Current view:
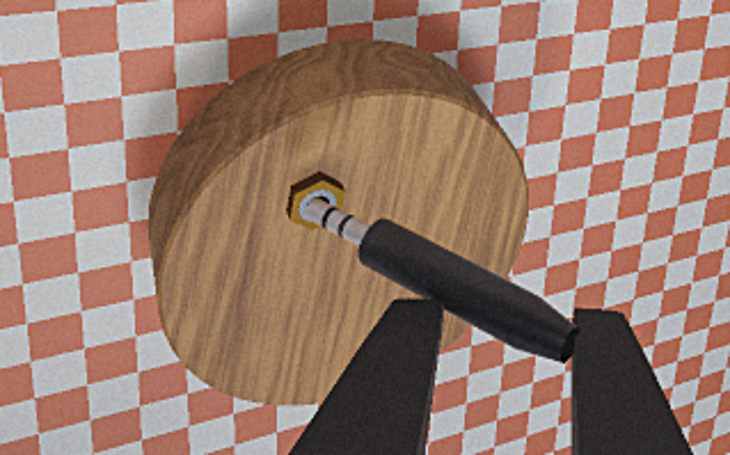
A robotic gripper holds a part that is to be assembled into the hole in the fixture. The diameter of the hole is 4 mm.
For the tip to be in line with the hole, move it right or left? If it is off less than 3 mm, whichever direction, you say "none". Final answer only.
none
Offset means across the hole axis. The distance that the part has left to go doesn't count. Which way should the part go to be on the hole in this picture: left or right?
right
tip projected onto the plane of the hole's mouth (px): (302, 183)
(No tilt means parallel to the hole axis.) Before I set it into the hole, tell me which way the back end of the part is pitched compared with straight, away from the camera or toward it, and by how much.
Away from the camera by 7°
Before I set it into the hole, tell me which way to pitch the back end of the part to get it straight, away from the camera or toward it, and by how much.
Toward the camera by 7°
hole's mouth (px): (317, 205)
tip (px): (310, 207)
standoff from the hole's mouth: 6.5 mm
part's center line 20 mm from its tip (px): (405, 257)
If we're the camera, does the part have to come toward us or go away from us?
away from us
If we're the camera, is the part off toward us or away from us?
toward us
